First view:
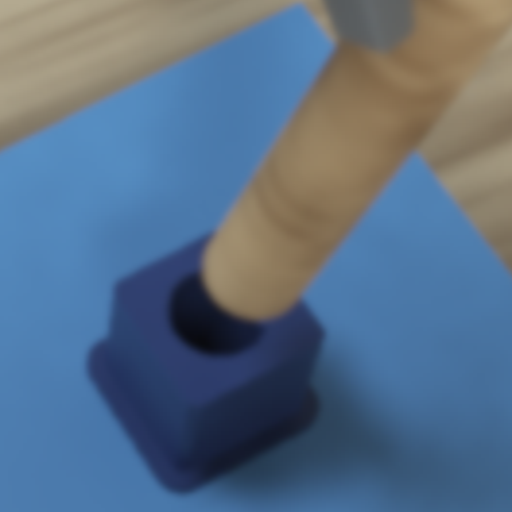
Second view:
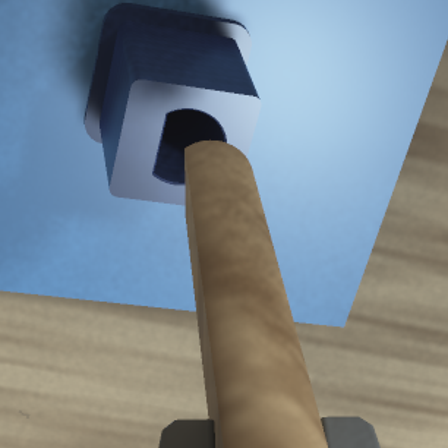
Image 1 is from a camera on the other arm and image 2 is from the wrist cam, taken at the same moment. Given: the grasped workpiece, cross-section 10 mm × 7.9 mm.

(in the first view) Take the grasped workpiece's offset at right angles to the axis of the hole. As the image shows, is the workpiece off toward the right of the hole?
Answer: Yes

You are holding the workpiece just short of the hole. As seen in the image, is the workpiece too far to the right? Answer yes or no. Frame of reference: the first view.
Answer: Yes

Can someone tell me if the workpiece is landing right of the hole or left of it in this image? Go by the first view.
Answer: It's landing right of it.

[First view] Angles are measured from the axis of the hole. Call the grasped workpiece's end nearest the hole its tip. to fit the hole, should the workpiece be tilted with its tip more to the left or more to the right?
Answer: right

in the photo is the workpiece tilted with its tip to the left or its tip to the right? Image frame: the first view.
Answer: left

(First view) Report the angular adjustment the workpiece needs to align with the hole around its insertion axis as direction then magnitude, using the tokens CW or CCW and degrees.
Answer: CW 13

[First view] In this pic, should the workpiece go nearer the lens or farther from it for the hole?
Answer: Farther

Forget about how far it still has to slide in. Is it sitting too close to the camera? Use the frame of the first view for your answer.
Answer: Yes

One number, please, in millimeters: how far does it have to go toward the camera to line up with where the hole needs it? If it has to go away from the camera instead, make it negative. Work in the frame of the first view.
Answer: -3 mm
